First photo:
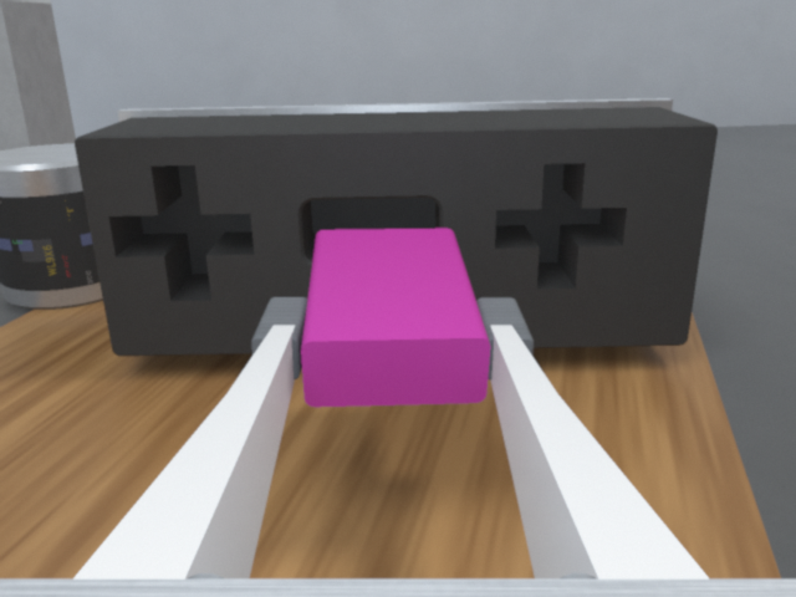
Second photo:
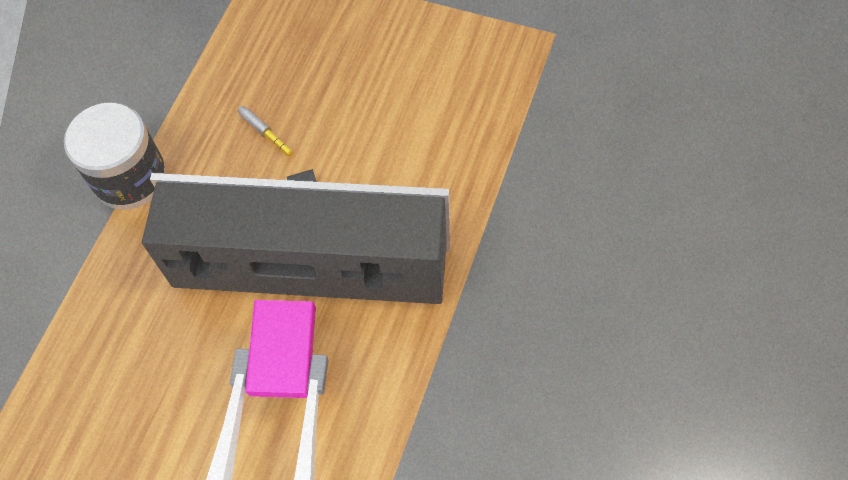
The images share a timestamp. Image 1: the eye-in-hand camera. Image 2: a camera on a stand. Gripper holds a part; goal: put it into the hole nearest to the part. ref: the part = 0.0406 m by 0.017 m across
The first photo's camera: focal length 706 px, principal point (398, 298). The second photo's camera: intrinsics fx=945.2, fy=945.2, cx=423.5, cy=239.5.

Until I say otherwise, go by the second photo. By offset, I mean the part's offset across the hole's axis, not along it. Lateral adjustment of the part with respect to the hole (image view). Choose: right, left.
Left
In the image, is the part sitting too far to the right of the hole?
Yes
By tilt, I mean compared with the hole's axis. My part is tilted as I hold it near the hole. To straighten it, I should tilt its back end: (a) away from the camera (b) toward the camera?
b
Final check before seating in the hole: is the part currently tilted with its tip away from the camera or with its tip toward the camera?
It is tilted with its tip 6° toward the camera.
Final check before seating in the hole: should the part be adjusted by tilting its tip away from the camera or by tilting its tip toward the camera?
It should be adjusted by tilting its tip 6° away from the camera.
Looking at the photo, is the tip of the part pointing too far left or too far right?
It's pointing too far left.
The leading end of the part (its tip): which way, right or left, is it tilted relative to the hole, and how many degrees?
Left, 4°
